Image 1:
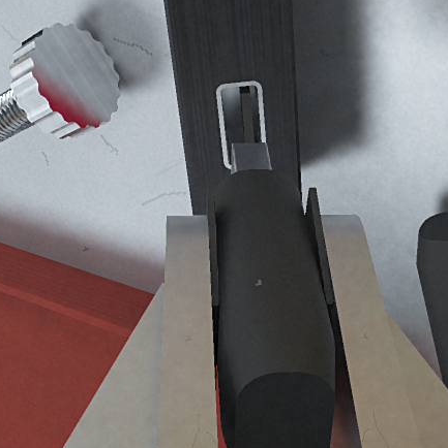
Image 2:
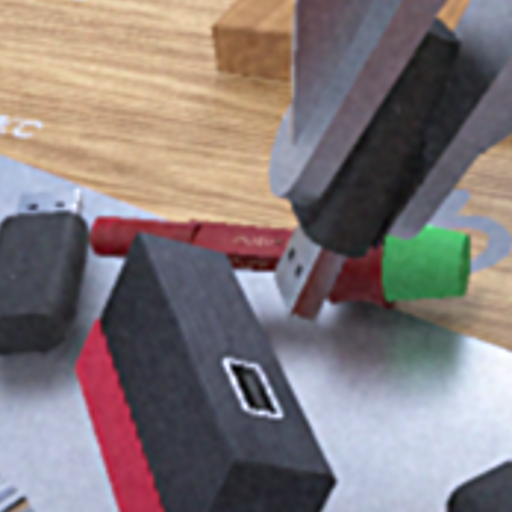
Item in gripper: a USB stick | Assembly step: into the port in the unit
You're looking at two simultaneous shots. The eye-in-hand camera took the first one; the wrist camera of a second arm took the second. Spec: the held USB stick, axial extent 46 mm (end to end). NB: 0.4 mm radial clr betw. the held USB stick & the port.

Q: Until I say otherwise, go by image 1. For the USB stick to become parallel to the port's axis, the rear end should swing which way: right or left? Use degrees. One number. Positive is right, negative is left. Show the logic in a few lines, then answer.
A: Leading end at [247, 183]
30 mm back along its center line: [267, 326]
If it were straight, that would be at [265, 335]
The difference has a component of 3.1 px right
At about 9.74 px/mm, that's 3.1 / 9.74 = 0.3 mm
Its rear end leans asin(0.3 / 30) = 1° that way, so its leading end points left
=> -1

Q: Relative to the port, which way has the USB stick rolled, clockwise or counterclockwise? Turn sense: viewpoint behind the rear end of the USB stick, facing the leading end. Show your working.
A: Across its leading end, its midline runs from [230, 183] to [264, 183]
Matched to the port, that would run from [230, 185] to [264, 181]
So it's rolled about 7° clockwise
=> clockwise

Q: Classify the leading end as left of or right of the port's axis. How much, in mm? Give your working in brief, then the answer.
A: Leading end at [247, 183], port at [242, 126]
Gap along the axis ≈ 16.1 mm
Pushed straight in, it lands at [240, 125]
Its miss has a component of 1.4 px left
Scale that way ≈ 6.91 px/mm
Offset = 1.4 / 6.91 = 0.2 mm
=> 0.2 mm left

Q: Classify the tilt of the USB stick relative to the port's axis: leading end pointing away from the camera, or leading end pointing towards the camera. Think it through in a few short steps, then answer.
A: Leading end at [247, 183]
30 mm back along its center line: [267, 326]
If it were straight, that would be at [265, 335]
The difference has a component of 8.6 px towards the camera
At about 7.36 px/mm, that's 8.6 / 7.36 = 1.2 mm
Its rear end leans asin(1.2 / 30) = 2° that way, so its leading end points away from the camera
=> away

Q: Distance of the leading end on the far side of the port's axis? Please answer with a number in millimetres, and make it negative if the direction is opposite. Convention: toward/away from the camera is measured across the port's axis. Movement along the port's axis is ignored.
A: -0.2
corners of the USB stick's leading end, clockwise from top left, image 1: [231, 141], [267, 141], [262, 222], [229, 222]
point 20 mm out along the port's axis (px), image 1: [251, 200]
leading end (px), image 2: [293, 299]
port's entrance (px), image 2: [252, 387]
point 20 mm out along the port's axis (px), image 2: [305, 278]
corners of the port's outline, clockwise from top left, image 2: [226, 361], [256, 367], [279, 415], [247, 409]
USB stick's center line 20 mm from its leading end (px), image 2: [349, 181]
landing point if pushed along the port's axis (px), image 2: [250, 386]
